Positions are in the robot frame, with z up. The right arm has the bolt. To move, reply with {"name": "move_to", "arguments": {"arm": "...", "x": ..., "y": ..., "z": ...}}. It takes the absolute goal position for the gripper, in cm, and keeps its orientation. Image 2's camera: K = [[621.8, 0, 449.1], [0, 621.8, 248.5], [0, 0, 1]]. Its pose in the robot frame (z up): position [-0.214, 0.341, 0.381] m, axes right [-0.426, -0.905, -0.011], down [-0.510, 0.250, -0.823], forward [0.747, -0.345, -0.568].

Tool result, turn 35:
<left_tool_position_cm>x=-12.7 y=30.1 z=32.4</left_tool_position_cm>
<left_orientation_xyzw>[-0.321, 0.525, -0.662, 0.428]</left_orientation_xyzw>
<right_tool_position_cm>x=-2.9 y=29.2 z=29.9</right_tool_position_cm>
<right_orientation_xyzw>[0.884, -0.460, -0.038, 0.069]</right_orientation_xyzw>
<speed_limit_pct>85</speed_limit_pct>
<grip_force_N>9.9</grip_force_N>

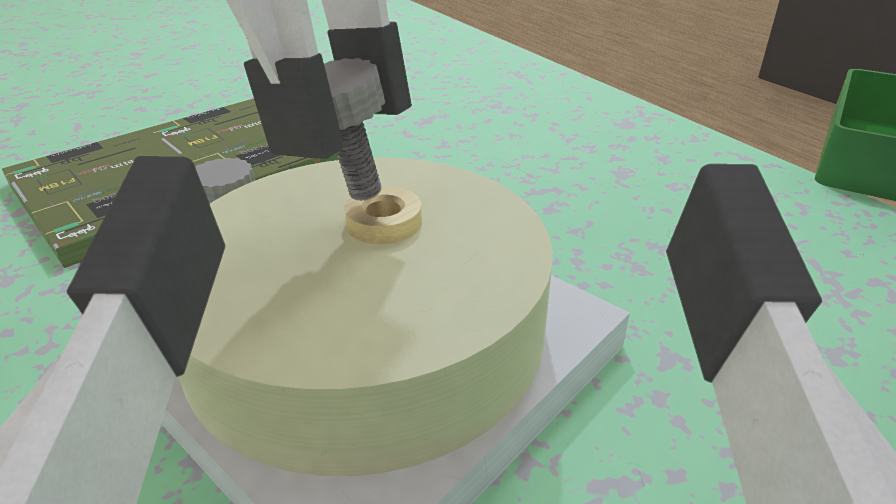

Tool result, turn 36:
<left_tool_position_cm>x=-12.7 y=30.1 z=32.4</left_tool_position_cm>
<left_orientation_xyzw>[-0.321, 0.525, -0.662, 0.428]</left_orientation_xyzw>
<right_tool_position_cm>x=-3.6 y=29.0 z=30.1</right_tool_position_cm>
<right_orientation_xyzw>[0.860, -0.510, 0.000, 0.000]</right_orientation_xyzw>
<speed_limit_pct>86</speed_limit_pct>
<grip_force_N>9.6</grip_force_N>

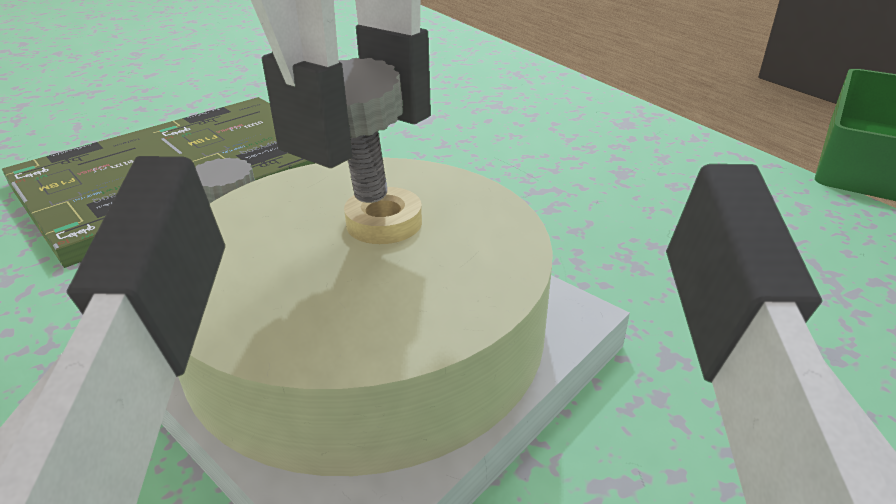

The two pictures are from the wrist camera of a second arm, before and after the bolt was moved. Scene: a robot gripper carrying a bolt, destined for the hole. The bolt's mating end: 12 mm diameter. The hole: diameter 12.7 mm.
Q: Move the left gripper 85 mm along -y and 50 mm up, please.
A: {"name": "move_to", "arguments": {"arm": "left", "x": -12.7, "y": 21.6, "z": 37.4}}
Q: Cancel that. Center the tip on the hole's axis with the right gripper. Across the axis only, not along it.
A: {"name": "move_to", "arguments": {"arm": "right", "x": -3.4, "y": 28.5, "z": 30.1}}
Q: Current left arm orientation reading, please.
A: [-0.321, 0.525, -0.662, 0.428]
